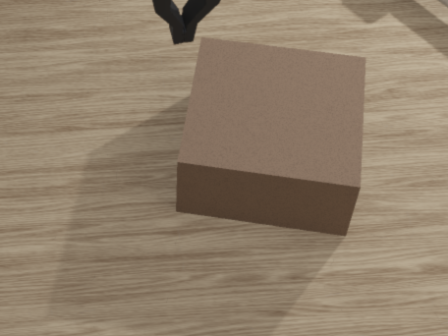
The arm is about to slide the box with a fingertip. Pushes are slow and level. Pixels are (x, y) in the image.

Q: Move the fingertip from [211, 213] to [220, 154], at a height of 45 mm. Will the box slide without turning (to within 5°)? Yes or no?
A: No
